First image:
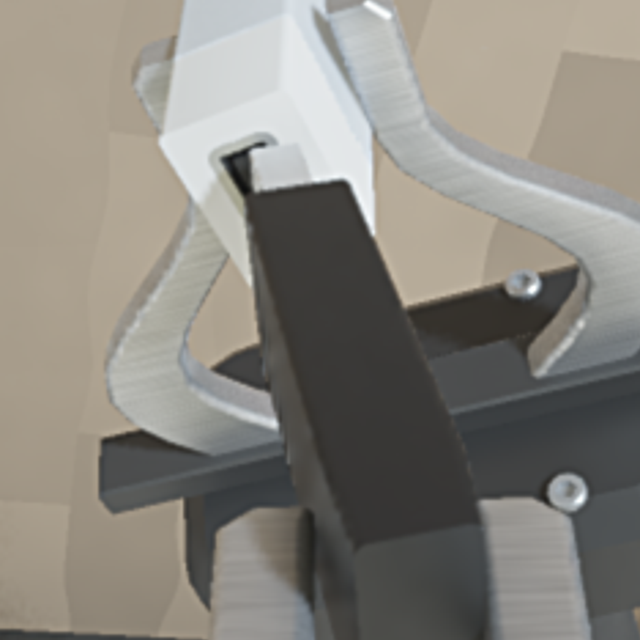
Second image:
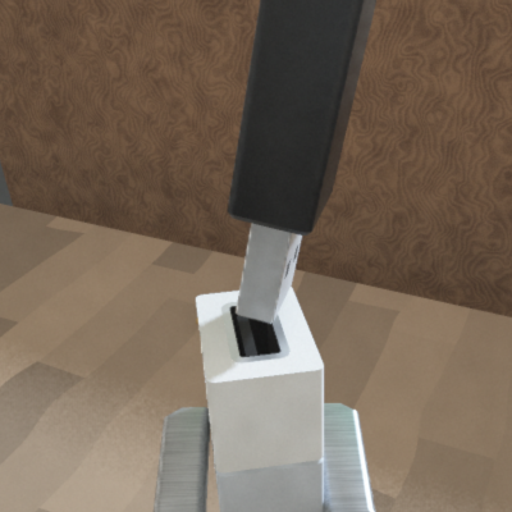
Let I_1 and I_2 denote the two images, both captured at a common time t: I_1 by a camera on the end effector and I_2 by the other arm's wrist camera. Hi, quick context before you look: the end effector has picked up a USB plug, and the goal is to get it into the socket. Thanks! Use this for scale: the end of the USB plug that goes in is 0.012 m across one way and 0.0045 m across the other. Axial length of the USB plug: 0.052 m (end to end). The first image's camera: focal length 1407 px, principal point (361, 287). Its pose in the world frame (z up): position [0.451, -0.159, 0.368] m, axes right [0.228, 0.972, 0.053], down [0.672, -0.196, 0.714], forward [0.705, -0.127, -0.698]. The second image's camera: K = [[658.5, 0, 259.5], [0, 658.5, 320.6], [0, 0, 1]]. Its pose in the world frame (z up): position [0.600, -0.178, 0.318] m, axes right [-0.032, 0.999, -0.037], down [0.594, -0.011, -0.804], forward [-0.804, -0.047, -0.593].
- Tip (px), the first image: (280, 203)
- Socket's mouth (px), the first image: (270, 198)
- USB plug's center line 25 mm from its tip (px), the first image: (335, 366)
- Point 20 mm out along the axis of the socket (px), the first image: (262, 342)
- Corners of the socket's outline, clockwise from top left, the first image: (217, 157), (264, 139), (321, 237), (276, 253)
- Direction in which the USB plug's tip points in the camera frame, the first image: [-0.21, -0.55, 0.81]
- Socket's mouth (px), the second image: (253, 328)
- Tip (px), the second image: (264, 299)
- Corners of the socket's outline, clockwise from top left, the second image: (229, 306), (265, 302), (281, 353), (240, 358)
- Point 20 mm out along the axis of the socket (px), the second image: (243, 167)
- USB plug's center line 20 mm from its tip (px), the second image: (297, 133)
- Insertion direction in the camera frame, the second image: [0.05, 0.86, 0.50]
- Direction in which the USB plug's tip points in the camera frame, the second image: [-0.17, 0.87, 0.46]
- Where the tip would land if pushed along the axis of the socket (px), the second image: (265, 322)
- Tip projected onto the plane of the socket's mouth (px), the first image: (281, 182)
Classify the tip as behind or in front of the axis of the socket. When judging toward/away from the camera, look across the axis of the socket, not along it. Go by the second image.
Behind
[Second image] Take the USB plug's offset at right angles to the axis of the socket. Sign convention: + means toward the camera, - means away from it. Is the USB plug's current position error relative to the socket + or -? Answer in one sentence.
The error is -.
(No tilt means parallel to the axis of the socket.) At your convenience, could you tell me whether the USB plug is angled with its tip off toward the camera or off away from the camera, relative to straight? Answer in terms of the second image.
Toward
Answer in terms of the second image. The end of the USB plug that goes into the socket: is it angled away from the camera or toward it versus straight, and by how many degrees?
Toward the camera, 2°
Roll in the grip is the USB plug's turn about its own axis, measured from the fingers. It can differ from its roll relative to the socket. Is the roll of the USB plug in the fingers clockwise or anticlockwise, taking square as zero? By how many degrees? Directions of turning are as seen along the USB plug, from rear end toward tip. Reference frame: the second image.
1° anticlockwise
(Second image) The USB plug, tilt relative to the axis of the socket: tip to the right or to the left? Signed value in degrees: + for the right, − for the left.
-13
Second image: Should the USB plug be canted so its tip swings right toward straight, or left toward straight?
Right
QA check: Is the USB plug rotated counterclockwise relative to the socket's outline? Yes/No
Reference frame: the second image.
No
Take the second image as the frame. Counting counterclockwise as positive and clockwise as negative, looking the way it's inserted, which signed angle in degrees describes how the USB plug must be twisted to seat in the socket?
21°
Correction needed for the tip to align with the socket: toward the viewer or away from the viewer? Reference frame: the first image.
Away
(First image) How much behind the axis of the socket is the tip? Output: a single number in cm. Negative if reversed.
-0.19
